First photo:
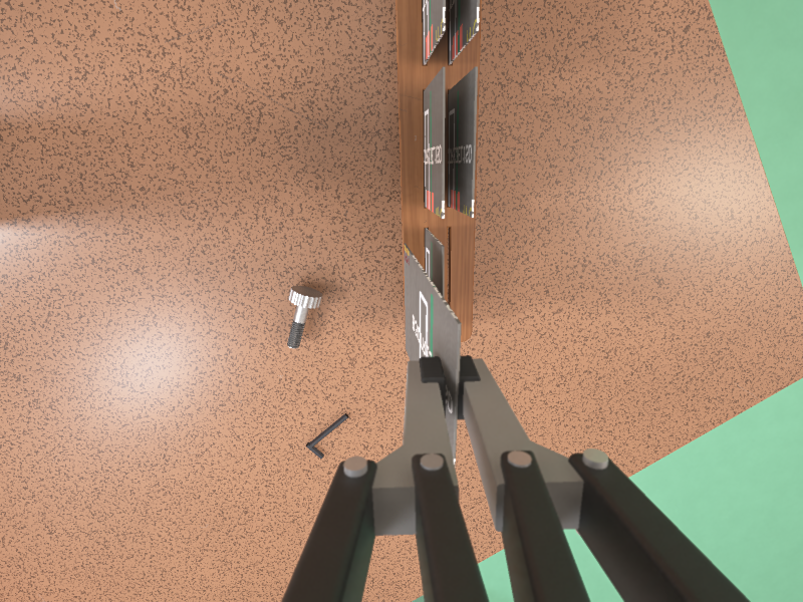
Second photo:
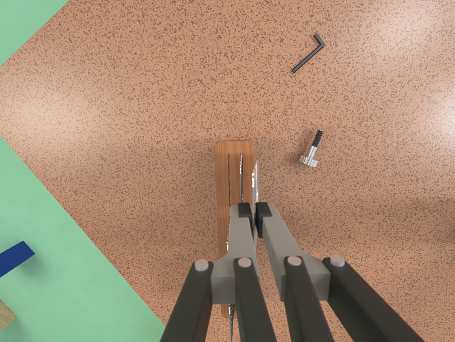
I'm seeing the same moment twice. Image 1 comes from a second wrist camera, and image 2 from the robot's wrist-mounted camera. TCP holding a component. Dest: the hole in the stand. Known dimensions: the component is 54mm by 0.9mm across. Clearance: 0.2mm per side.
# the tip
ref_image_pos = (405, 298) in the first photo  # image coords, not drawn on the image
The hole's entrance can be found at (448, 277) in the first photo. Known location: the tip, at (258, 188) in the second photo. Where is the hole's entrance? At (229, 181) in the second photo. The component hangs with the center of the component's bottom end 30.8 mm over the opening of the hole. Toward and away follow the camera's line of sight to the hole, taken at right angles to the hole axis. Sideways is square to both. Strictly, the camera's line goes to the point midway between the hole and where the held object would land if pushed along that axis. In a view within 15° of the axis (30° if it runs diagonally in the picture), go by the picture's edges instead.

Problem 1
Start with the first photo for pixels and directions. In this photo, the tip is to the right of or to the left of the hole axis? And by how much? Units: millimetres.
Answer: left, 25 mm
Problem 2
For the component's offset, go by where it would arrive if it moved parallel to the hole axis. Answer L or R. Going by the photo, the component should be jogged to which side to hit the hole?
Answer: R
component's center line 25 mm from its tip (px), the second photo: (257, 195)
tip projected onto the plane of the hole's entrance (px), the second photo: (256, 179)
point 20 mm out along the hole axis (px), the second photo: (228, 186)
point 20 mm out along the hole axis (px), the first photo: (455, 286)
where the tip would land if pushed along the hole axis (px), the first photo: (400, 281)
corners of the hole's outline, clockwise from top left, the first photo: (447, 229), (450, 229), (449, 321), (447, 321)
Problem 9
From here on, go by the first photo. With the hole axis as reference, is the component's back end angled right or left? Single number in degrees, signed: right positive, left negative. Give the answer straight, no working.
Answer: 2
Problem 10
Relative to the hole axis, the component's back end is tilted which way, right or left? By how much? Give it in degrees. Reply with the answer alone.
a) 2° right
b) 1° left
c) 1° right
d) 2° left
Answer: a
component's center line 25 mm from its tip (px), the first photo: (415, 320)
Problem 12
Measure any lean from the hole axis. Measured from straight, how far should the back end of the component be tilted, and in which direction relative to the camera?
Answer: 6°, toward the camera
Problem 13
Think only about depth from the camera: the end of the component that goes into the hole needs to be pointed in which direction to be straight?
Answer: Away from the camera
